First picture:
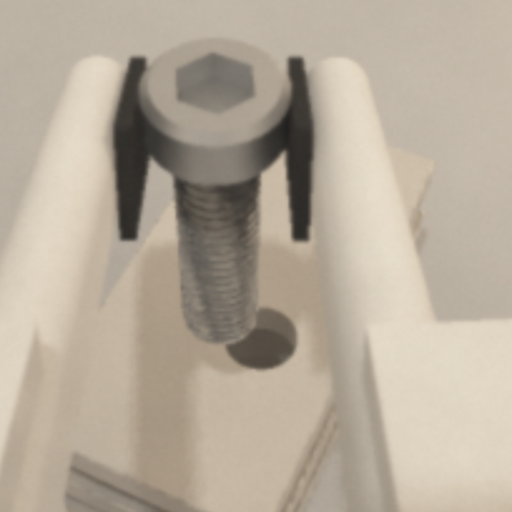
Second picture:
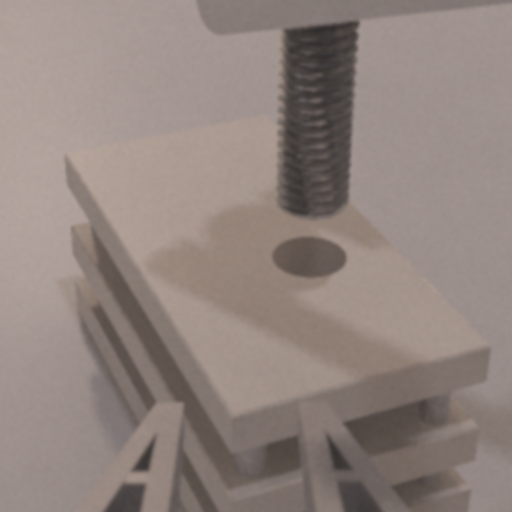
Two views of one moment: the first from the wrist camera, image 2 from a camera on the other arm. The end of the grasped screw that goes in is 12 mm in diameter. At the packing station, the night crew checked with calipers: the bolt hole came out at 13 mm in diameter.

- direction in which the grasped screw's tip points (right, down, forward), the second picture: [0.01, 0.83, 0.55]
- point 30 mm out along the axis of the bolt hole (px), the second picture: (315, 99)
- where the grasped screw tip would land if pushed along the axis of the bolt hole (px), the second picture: (309, 284)
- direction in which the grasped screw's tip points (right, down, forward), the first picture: [-0.03, 0.75, 0.66]
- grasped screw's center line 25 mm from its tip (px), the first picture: (217, 219)
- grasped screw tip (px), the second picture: (312, 202)
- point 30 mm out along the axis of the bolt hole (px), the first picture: (263, 235)
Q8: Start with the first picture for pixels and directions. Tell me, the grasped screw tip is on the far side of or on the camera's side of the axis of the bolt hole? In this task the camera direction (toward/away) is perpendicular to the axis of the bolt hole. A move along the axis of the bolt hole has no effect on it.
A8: camera's side
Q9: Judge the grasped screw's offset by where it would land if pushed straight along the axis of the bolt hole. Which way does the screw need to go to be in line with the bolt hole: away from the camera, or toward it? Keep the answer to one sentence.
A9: It needs to go away from the camera.
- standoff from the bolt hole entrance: 16 mm
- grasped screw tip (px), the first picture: (220, 315)
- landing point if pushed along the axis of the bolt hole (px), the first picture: (222, 364)
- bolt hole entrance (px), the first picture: (260, 337)
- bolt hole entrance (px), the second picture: (309, 256)
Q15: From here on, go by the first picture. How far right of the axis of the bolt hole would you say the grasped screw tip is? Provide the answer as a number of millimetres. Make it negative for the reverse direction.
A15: -7
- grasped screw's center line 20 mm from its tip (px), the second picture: (316, 88)
